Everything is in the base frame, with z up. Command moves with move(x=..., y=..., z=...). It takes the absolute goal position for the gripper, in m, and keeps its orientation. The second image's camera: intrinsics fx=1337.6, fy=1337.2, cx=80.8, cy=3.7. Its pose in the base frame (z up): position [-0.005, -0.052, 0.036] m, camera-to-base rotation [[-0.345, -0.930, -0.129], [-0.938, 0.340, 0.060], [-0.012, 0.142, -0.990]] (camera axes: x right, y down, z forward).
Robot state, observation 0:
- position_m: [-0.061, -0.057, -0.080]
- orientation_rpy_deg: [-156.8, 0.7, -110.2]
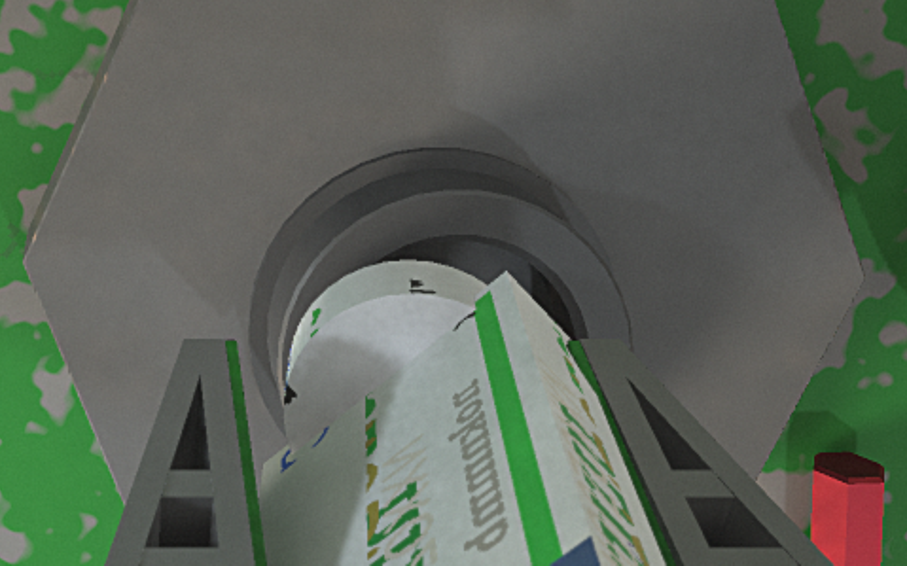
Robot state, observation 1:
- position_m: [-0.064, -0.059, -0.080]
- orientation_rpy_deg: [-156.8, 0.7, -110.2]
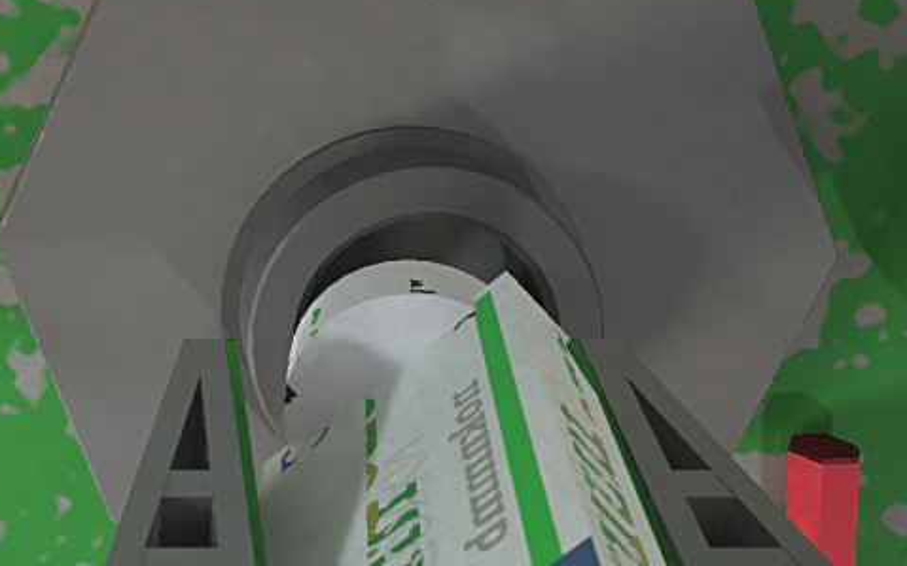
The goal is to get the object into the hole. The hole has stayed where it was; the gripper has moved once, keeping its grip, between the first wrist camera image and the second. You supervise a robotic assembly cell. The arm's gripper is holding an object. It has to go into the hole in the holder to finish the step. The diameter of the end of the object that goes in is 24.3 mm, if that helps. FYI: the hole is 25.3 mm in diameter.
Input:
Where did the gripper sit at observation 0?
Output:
[-0.061, -0.057, -0.080]
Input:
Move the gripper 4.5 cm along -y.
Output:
move(x=-0.064, y=-0.104, z=-0.080)
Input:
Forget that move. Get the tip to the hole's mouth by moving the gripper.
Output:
move(x=-0.063, y=-0.062, z=-0.083)
